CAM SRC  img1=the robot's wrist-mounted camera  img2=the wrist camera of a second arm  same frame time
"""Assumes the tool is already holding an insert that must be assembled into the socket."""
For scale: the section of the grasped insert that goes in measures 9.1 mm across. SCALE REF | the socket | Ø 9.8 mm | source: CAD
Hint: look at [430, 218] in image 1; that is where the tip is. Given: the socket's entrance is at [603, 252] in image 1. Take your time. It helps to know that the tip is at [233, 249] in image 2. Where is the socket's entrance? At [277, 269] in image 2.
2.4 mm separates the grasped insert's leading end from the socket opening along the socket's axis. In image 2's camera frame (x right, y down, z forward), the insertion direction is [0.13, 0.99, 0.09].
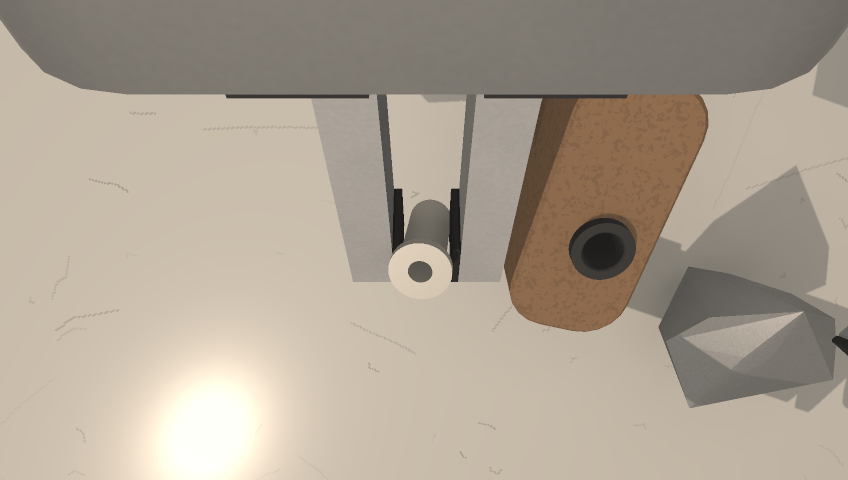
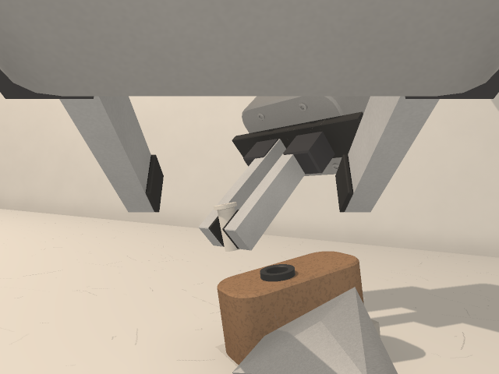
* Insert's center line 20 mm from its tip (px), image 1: [422, 261]
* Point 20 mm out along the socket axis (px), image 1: [627, 297]
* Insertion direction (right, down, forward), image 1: [-0.01, -0.46, 0.89]
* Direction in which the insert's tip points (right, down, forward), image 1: [0.09, -0.45, 0.89]
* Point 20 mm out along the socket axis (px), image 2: [271, 224]
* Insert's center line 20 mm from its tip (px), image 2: [226, 211]
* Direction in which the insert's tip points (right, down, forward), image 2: [0.19, 0.98, 0.01]
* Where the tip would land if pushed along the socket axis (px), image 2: [234, 253]
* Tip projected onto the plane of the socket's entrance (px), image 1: [430, 213]
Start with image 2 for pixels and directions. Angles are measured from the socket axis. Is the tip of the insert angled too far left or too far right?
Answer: Too far right
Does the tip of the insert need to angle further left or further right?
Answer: Further left
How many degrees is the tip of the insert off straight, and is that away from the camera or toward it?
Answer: 4°, toward the camera
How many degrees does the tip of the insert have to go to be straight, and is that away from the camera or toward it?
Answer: 4°, away from the camera
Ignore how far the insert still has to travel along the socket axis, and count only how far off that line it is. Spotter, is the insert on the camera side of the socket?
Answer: No
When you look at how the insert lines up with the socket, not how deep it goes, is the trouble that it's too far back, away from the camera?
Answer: Yes
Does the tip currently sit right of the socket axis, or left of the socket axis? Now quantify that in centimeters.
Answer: Left, 1.91 cm
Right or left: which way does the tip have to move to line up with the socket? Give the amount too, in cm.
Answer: Right, 1.91 cm
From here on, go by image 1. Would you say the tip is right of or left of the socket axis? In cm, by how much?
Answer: Left, 3.54 cm
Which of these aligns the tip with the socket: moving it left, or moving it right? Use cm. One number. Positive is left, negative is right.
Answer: -3.54
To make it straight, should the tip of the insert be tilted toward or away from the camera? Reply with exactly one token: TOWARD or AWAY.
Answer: TOWARD
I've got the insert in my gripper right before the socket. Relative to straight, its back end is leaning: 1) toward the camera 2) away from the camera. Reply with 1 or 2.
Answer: 1
